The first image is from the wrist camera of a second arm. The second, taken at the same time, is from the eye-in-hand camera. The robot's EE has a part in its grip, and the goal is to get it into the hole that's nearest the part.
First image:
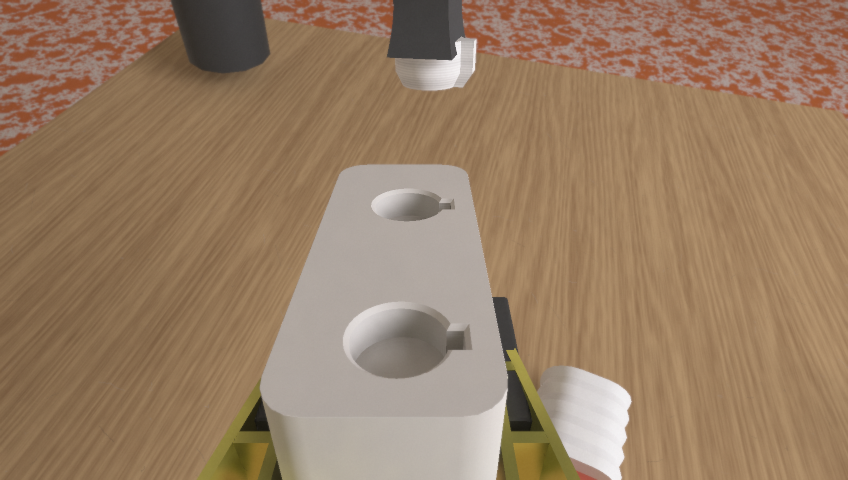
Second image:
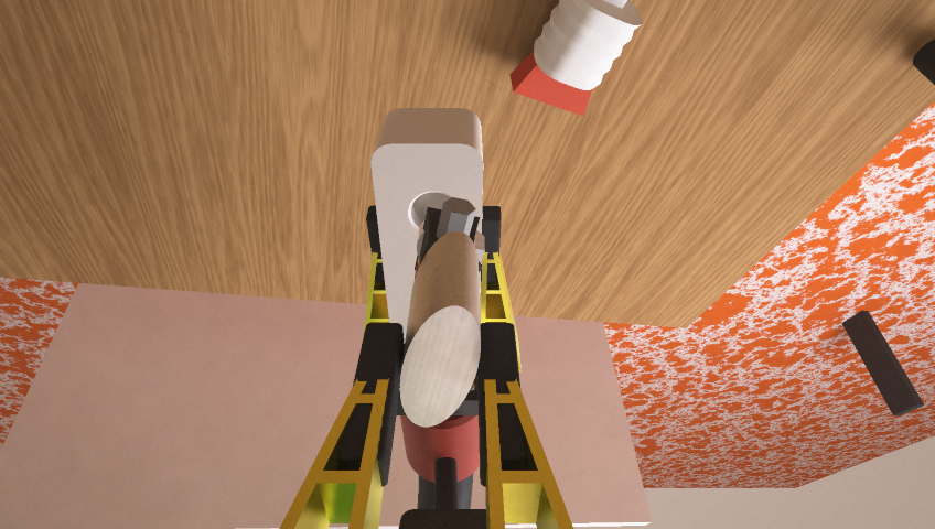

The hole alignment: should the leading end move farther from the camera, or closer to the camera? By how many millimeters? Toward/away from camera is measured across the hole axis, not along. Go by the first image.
12.8 mm closer

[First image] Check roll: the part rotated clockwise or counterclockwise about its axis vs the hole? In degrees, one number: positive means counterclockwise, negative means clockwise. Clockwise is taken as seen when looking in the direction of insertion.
-13

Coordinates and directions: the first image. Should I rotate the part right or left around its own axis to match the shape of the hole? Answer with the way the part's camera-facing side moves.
right
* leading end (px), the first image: (429, 83)
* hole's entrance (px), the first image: (407, 203)
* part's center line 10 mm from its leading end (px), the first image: (429, 45)
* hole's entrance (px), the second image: (434, 214)
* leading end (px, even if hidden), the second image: (446, 229)
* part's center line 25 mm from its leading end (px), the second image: (444, 275)
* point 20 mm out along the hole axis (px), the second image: (431, 243)
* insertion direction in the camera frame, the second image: [0.00, -0.60, 0.80]
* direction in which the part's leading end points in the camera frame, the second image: [0.00, -0.60, 0.80]
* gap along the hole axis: 30.2 mm
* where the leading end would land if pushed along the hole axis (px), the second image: (449, 185)
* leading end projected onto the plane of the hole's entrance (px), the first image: (428, 185)

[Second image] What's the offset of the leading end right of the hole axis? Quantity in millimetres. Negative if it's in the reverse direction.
4.8

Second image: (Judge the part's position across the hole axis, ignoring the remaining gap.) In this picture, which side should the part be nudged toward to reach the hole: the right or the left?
It should be nudged toward the left.

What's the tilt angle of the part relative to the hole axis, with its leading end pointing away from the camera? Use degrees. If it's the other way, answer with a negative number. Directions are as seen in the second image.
0

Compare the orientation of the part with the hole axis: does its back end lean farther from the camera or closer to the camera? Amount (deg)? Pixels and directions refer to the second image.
0°
